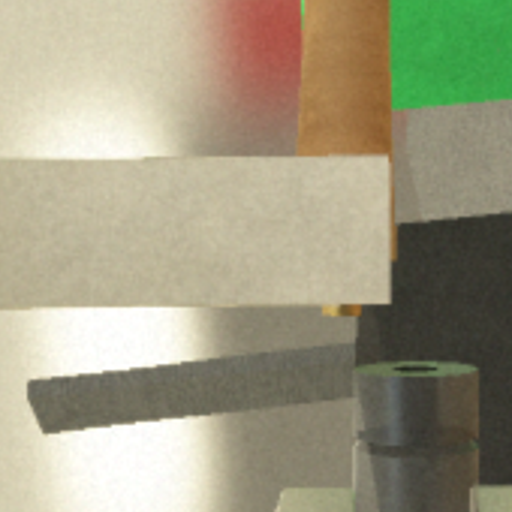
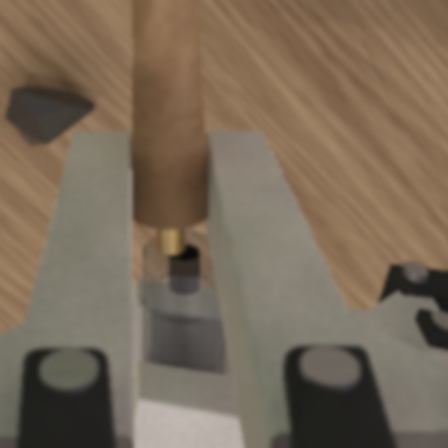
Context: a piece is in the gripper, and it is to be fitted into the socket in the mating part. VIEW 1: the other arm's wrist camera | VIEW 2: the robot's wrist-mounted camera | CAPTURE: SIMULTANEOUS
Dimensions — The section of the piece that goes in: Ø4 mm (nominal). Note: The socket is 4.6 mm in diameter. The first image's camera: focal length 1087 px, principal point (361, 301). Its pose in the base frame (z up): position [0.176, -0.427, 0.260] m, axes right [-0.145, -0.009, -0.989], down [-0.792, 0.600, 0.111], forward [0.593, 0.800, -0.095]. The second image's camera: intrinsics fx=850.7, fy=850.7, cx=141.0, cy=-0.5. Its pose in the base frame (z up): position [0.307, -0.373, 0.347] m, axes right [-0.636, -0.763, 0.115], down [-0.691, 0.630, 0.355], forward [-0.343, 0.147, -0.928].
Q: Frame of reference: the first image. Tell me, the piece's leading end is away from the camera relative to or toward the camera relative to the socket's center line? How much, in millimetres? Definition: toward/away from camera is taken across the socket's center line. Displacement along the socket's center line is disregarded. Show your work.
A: The first image: tip at (341, 314), socket at (415, 368)
The second image: tip at (170, 247), socket at (184, 252)
Let g be the gap along the axis, d the offset away from the first image's camera, and s the offset to the right in the first image
s ≈ -7.3 mm
In the first image it looks 5.5 mm out along the axis: 0.99 g + 0.12 d = 5.5
In the second image it looks -1.9 mm across the axis (right is positive): -1.0 d - 0.06 s = -1.9
Solving: g = 5.3 mm, d = 2.3 mm
Final answer: 2.3 mm away
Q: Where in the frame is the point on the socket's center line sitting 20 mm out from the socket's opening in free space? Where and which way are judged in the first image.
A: (413, 166)
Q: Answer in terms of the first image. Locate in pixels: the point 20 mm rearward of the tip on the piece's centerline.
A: (345, 117)
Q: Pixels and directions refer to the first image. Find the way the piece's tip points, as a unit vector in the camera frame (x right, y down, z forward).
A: [-0.02, 1.00, 0.03]
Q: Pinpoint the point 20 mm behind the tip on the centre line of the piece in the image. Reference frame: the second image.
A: (168, 109)
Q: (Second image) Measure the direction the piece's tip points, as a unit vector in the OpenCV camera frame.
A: [0.03, 0.97, 0.24]
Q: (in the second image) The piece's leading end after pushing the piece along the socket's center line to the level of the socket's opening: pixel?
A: (170, 281)
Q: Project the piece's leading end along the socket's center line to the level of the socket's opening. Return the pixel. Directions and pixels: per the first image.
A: (342, 366)
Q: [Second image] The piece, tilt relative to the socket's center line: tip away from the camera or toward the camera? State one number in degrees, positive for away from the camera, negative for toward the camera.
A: -2
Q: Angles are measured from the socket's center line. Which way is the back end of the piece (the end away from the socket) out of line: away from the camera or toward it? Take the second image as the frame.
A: Away from the camera
